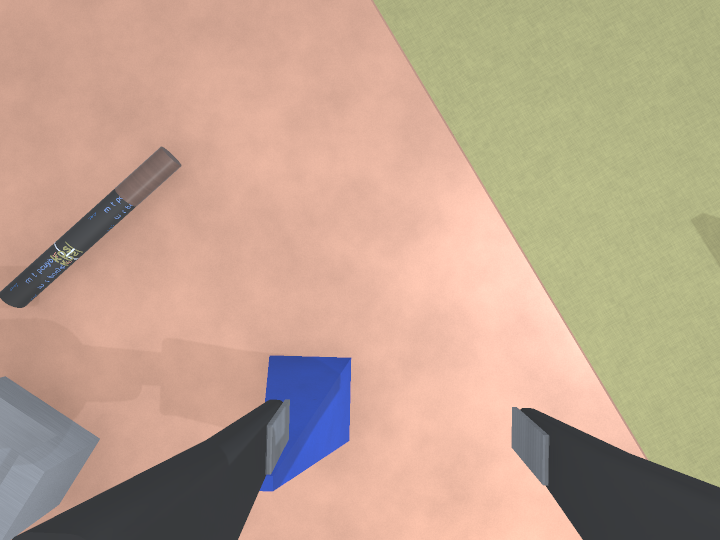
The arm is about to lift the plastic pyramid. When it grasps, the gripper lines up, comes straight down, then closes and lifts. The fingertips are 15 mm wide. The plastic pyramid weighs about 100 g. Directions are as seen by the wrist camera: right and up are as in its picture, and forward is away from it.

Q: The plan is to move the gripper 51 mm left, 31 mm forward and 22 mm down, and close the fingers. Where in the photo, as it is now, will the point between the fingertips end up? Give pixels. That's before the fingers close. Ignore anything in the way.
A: [278, 444]

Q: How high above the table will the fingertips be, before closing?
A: 80 mm

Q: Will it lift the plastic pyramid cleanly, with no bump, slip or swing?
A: Yes

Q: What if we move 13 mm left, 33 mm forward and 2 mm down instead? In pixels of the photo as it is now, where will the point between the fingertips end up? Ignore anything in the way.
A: [362, 398]

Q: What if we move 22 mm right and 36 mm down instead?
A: [460, 520]

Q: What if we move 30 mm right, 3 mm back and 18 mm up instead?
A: [483, 375]

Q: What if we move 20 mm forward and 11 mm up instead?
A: [394, 377]
